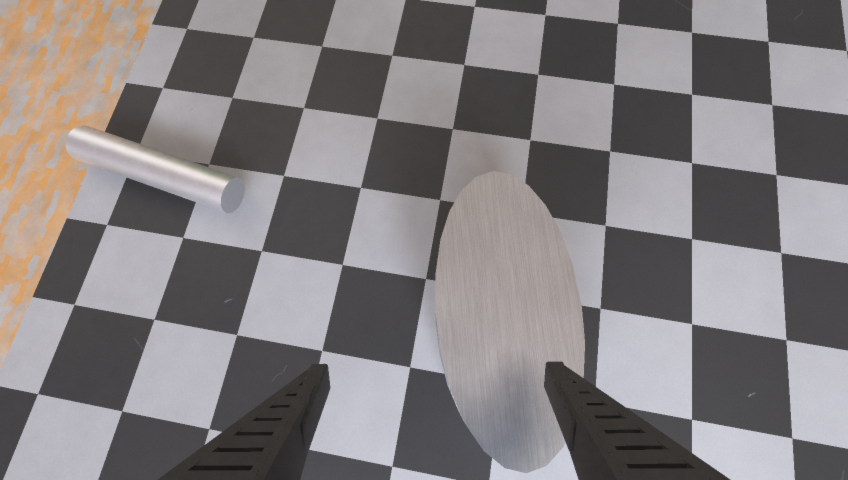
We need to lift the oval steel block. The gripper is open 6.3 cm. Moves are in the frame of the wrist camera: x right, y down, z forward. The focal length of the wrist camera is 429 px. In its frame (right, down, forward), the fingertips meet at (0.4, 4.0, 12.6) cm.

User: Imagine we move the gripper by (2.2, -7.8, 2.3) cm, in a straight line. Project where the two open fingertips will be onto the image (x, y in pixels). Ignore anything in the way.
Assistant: (406, 132) and (588, 128)

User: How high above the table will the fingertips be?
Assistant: 7.0 cm

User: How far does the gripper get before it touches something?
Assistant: All the way
